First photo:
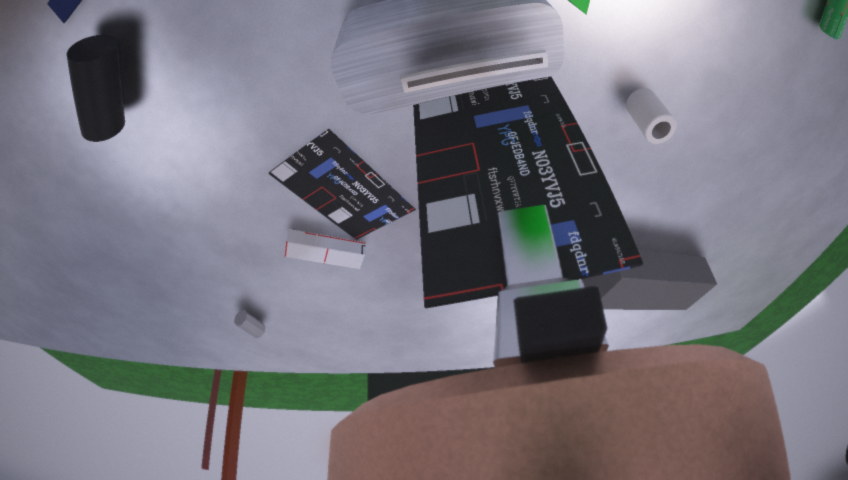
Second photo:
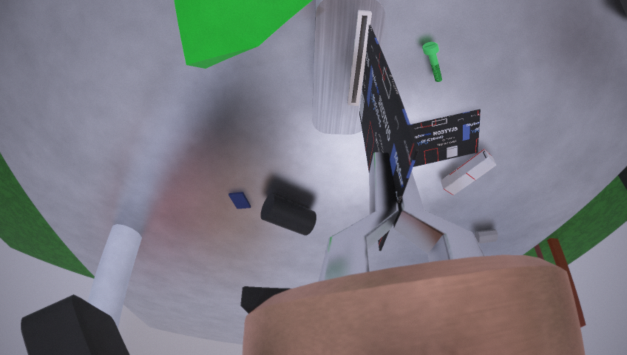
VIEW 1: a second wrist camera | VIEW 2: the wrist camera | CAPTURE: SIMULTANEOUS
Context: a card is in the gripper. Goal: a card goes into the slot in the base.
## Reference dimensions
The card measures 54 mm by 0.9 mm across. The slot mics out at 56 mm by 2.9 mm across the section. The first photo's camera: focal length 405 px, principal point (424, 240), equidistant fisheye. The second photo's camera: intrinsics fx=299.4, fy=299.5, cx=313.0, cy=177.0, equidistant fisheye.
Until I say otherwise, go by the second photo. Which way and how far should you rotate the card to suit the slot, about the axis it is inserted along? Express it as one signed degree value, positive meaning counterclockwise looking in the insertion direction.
-2°
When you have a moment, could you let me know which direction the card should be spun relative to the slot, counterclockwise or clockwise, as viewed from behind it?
Clockwise
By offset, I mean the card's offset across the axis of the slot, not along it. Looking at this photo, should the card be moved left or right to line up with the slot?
It should be moved left.
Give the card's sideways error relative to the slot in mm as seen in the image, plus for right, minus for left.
+2 mm
